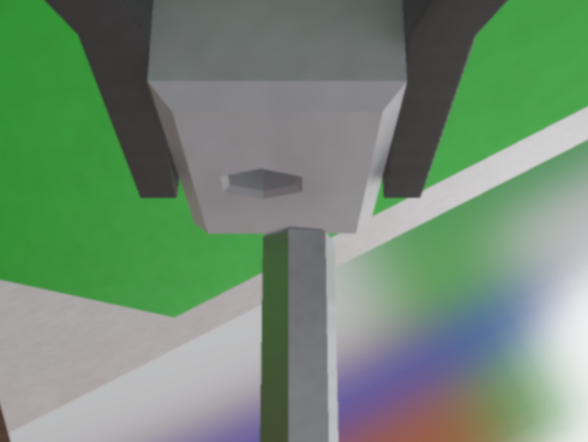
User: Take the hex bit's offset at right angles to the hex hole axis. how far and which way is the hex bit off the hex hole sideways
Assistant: 4.3 mm right

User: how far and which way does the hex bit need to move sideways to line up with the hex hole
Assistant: 4.3 mm left

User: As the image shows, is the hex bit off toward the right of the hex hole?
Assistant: Yes

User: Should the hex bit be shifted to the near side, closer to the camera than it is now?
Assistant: Yes
